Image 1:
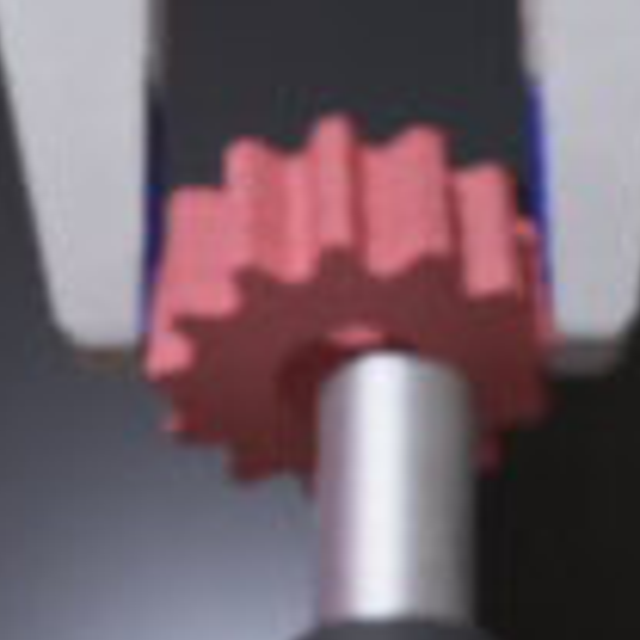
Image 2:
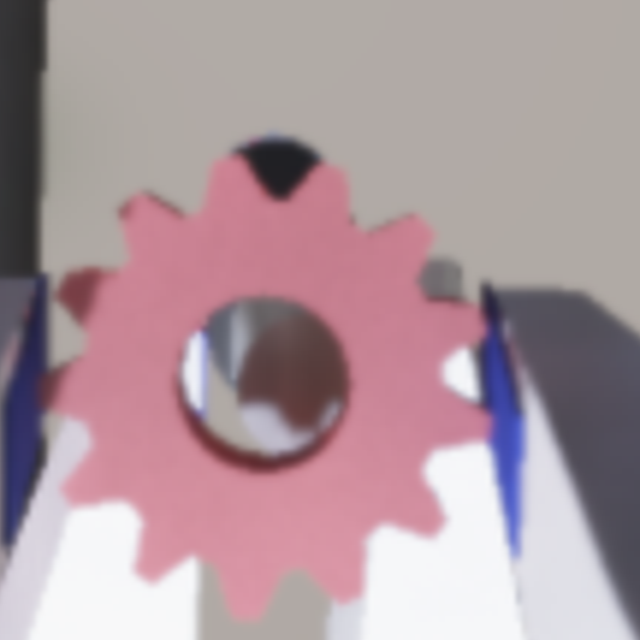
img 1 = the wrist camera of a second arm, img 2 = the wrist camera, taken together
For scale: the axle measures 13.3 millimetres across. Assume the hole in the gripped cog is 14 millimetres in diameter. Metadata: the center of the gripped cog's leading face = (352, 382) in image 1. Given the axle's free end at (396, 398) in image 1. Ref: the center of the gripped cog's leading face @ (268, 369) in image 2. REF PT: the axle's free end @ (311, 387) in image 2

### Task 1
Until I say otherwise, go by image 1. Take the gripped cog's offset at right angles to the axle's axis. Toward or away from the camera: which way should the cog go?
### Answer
Toward the camera
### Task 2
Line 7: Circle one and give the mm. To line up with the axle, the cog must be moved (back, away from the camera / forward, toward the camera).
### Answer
Forward, toward the camera, 2.2 mm
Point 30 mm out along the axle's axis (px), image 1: (398, 129)
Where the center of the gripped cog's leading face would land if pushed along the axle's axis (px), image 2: (267, 361)
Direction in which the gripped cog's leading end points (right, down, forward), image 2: [0.04, 0.13, 0.99]
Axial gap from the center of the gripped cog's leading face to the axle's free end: 3.0 mm
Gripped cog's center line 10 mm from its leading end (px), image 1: (348, 299)
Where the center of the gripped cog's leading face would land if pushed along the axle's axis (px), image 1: (351, 411)
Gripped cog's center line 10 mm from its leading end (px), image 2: (264, 379)
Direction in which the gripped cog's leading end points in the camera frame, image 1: [0.06, 0.75, -0.66]
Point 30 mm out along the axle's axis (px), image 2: (331, 485)
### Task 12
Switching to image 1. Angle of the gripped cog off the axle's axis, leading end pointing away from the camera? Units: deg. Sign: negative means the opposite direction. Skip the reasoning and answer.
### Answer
-8.7
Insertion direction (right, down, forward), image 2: [-0.01, -0.02, 1.00]
